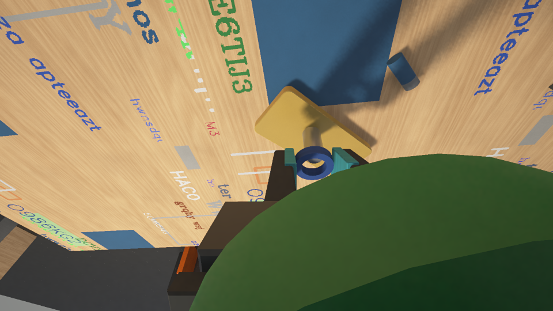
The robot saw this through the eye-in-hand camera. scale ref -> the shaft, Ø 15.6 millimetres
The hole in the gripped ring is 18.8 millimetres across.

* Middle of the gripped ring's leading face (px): [312, 160]
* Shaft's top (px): [315, 158]
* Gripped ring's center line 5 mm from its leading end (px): [313, 164]
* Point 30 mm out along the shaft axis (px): [319, 189]
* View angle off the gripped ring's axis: 46 deg
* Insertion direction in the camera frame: [0.01, -0.69, 0.72]
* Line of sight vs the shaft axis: 45 deg
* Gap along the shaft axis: 1 mm
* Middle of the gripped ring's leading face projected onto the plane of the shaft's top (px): [312, 158]
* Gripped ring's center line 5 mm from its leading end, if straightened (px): [313, 164]
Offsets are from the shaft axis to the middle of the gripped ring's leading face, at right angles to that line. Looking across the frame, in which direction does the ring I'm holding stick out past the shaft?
To the left.
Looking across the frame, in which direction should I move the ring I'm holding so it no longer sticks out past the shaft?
To the right.
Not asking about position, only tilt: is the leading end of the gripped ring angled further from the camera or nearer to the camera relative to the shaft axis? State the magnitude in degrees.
0 deg
